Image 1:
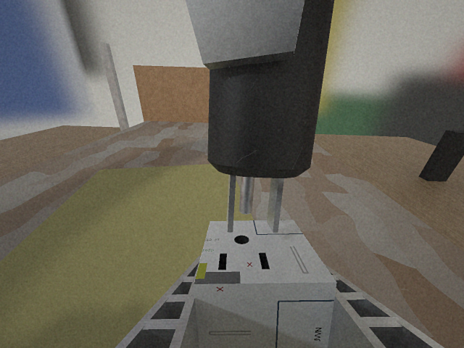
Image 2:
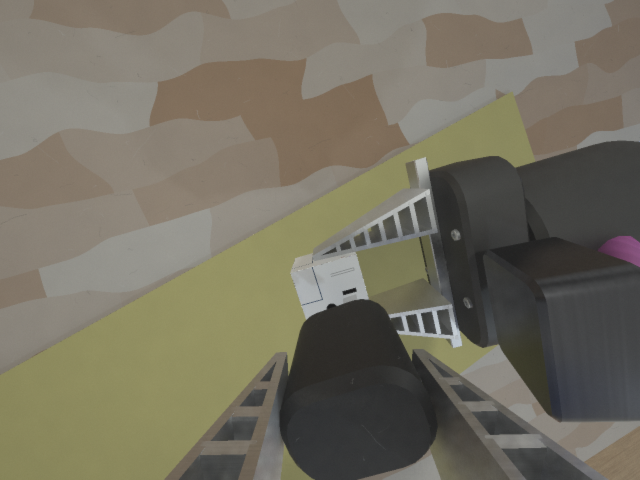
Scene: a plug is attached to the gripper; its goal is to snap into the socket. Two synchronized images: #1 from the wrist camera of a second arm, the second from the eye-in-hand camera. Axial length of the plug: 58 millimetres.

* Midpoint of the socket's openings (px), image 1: (242, 249)
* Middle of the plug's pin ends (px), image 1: (248, 219)
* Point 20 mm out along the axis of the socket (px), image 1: (241, 194)
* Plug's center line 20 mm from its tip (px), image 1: (252, 158)
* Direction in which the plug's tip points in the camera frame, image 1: [-0.05, 0.98, 0.20]
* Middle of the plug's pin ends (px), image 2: (344, 313)
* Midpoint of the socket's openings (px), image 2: (343, 305)
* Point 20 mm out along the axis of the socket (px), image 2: (347, 328)
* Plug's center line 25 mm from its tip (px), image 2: (347, 345)
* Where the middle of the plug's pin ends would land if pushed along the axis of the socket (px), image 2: (341, 302)
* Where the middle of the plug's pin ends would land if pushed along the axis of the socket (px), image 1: (248, 249)
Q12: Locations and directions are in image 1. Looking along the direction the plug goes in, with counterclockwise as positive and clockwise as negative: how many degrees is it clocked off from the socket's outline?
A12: 4.6°
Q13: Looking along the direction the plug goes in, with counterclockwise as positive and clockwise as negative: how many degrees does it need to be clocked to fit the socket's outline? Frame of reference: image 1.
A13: -4.6°
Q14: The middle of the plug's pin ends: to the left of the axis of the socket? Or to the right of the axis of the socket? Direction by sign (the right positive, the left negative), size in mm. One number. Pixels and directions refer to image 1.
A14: 1.9
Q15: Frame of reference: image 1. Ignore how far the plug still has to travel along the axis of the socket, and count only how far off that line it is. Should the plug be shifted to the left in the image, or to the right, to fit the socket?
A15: It should be shifted to the left.
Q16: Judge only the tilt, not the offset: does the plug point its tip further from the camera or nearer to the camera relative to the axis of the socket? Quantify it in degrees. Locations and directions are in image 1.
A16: 2.1° nearer
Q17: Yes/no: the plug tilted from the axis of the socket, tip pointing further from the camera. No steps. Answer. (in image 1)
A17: No
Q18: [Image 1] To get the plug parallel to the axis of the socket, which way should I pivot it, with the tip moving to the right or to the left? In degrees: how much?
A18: 4.2° right
